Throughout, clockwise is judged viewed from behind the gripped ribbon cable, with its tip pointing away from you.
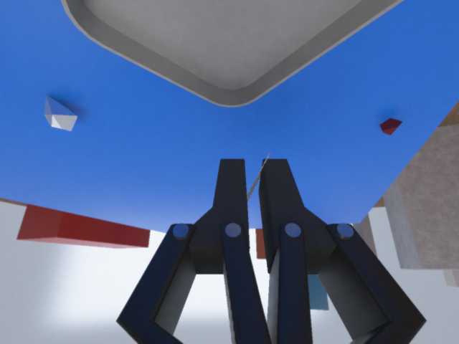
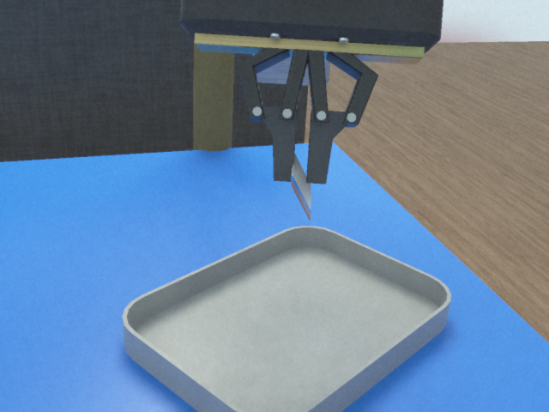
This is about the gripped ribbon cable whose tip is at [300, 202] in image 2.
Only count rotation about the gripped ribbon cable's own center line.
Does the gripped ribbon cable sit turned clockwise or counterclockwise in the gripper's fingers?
Clockwise

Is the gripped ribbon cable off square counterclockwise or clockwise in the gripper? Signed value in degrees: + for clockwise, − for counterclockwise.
28
